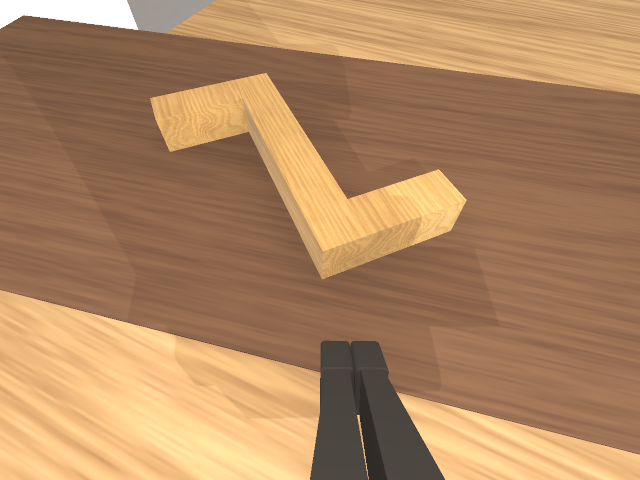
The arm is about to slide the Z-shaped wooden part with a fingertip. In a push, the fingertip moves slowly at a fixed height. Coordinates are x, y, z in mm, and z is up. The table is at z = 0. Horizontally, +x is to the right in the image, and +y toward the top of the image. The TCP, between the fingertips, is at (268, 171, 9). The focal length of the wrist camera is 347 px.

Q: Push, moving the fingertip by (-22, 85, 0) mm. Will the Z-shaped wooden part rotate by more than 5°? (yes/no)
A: no

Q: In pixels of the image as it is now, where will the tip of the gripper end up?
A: (294, 177)
